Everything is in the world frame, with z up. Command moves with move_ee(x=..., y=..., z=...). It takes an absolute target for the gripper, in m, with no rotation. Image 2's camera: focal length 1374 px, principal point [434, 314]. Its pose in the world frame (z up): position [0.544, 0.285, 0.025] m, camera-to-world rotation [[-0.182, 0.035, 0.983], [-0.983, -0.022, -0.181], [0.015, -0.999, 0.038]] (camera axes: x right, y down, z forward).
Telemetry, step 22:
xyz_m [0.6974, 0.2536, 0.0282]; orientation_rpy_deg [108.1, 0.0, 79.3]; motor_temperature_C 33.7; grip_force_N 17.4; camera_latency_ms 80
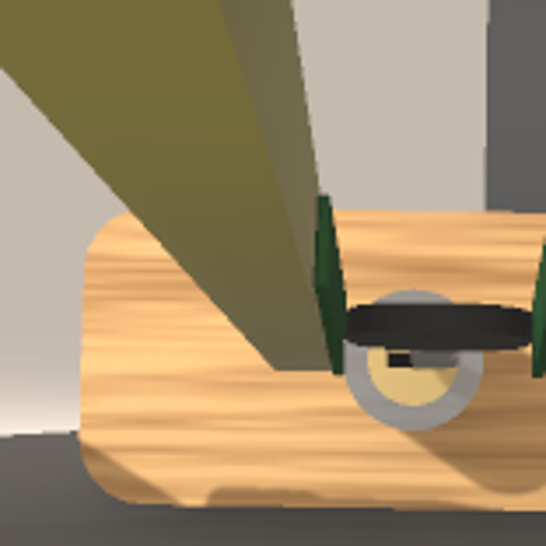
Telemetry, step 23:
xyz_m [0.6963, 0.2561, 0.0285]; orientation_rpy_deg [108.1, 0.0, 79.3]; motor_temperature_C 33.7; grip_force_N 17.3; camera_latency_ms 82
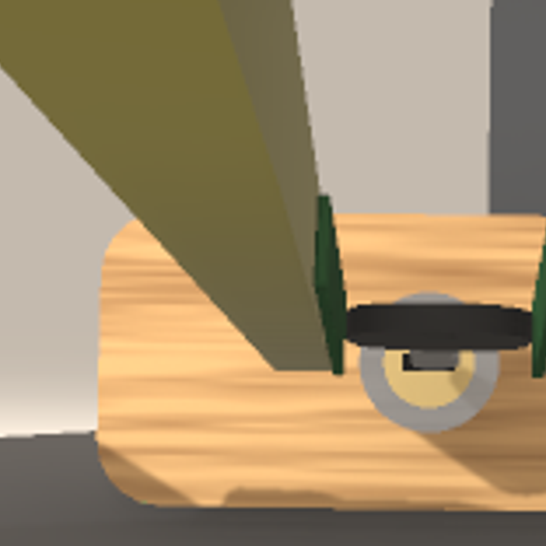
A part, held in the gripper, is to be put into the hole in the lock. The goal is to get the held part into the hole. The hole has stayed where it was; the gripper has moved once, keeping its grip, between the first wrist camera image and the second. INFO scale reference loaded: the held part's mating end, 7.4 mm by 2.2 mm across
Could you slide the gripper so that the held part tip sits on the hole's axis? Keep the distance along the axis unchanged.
move_ee(x=0.6966, y=0.2575, z=0.0285)
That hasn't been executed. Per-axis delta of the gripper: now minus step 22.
[-0.0011, 0.0025, 0.0003]
